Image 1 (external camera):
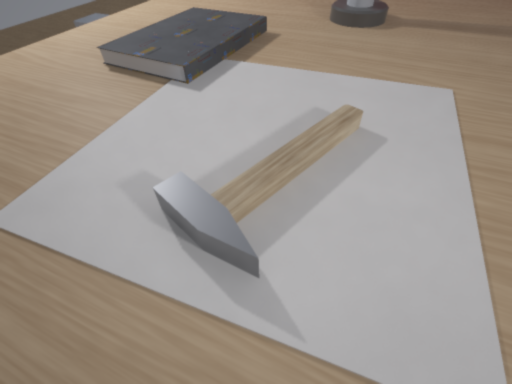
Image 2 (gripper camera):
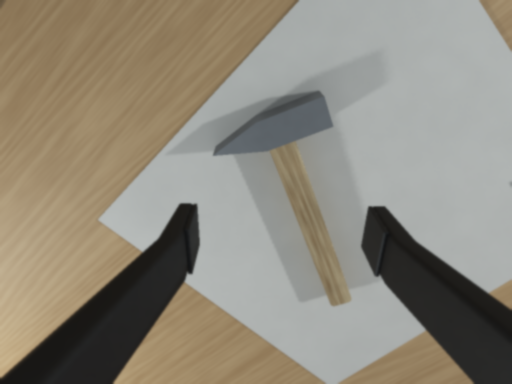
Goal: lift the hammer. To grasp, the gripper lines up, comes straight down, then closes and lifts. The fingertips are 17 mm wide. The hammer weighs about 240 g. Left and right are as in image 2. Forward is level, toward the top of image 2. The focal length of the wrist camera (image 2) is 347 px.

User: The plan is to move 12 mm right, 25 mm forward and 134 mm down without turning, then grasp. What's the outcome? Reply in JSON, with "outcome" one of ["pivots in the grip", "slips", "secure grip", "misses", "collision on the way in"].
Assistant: {"outcome": "slips"}
